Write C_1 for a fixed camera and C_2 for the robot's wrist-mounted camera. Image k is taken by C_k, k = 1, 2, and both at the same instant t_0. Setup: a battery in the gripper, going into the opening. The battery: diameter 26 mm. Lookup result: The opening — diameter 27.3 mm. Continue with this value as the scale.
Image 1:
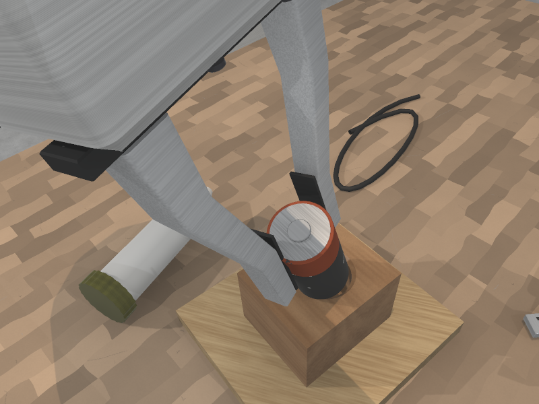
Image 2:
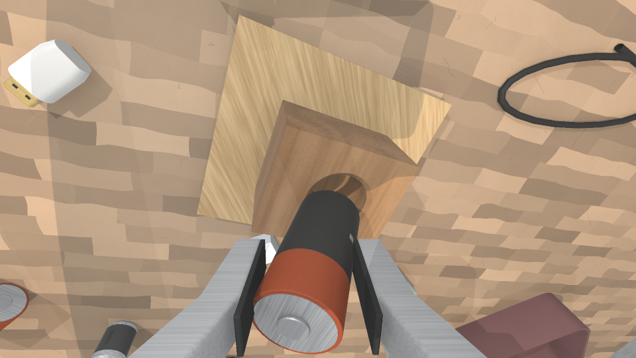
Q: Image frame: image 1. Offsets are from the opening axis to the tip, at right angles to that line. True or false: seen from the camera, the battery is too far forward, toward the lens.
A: True
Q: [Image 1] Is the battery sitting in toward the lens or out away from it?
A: in
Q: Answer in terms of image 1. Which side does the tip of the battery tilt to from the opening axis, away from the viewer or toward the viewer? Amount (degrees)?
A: 19° away
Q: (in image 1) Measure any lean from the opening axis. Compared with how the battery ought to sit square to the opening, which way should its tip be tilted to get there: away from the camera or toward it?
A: Toward it
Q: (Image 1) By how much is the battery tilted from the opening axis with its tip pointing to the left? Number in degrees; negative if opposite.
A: -10
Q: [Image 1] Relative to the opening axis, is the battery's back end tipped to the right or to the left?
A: Left
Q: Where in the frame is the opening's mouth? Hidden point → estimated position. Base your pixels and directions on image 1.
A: [323, 272]
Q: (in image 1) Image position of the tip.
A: [321, 272]
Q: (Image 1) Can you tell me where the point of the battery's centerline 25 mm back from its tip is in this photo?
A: [311, 254]
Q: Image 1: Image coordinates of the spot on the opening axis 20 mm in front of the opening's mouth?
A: [325, 245]
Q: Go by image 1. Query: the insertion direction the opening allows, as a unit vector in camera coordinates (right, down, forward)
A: [0.03, 0.71, 0.70]
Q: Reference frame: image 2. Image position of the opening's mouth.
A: [338, 203]
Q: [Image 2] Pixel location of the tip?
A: [329, 216]
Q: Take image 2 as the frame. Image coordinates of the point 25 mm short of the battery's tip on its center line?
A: [315, 258]
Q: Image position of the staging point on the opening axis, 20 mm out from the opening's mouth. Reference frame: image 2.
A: [349, 233]
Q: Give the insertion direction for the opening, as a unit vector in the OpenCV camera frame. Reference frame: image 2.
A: [-0.15, -0.50, 0.86]
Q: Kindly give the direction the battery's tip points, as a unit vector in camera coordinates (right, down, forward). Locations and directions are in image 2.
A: [0.22, -0.46, 0.86]
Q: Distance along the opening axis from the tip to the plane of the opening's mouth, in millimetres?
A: 7 mm
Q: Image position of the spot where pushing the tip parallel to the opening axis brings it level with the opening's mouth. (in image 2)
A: [326, 206]
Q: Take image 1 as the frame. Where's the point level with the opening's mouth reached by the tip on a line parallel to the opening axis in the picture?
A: [320, 281]
